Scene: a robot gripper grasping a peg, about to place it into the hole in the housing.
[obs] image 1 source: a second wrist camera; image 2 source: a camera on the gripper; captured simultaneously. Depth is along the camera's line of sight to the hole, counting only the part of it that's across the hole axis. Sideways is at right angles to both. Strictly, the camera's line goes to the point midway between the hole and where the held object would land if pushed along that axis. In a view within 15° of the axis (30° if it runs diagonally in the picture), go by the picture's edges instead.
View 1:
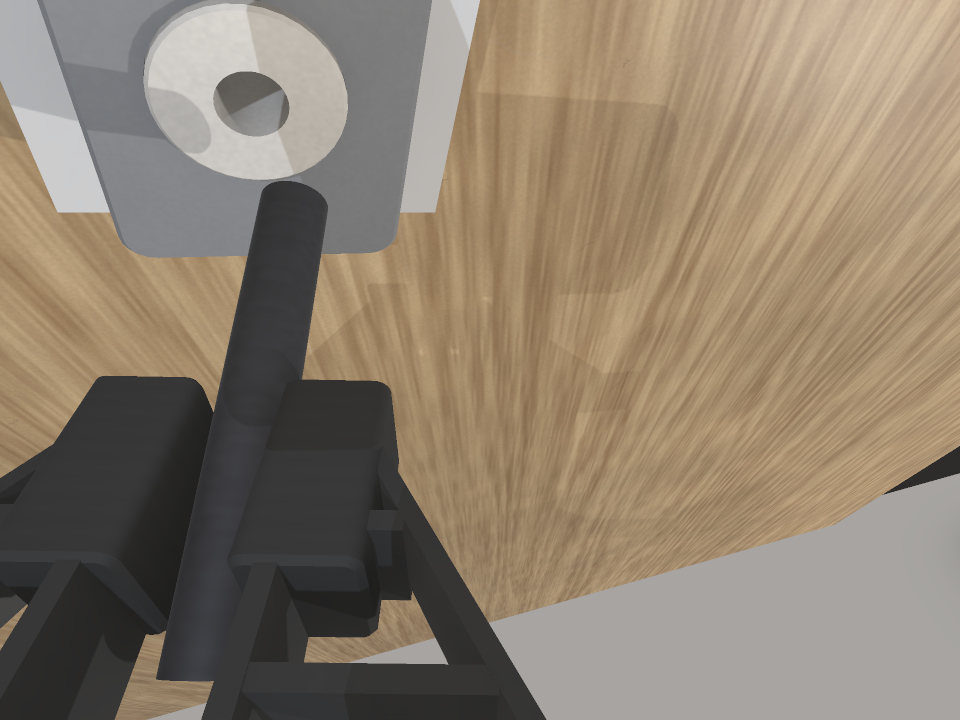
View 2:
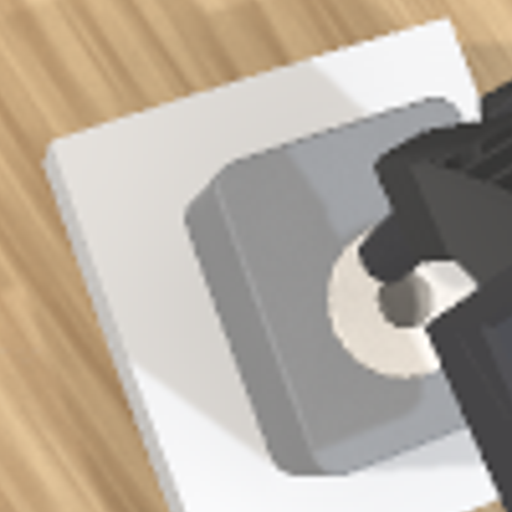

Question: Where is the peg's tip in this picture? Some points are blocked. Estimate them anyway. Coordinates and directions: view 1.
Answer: (294, 203)
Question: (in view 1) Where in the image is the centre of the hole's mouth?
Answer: (252, 105)
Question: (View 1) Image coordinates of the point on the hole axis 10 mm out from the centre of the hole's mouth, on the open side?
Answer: (257, 167)
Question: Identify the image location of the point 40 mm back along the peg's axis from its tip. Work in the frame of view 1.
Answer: (219, 613)
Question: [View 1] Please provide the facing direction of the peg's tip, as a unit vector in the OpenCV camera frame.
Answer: [0.01, -0.90, 0.43]
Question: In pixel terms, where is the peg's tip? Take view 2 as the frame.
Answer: (385, 257)
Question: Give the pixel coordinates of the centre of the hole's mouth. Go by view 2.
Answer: (405, 299)
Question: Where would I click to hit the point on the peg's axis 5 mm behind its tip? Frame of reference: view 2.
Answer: (402, 241)
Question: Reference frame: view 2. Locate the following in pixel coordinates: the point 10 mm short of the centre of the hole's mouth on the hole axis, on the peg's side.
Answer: (430, 290)
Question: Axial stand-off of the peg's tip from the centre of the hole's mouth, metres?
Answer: 0.0086 m
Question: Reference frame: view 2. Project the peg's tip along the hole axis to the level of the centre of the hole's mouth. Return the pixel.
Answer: (365, 266)
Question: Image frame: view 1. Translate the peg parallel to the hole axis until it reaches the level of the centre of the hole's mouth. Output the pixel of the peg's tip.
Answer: (288, 152)
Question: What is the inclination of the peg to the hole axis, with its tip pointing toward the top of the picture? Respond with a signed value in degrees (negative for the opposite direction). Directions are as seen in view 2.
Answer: -10
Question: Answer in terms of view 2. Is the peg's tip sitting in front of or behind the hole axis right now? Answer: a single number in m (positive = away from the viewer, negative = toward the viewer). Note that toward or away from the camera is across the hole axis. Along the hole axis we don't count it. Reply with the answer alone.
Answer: -0.0032
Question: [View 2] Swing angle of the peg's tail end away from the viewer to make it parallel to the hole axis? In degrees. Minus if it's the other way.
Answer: -14
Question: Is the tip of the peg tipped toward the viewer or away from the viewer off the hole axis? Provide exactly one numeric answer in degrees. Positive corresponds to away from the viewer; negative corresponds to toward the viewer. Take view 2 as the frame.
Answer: -14
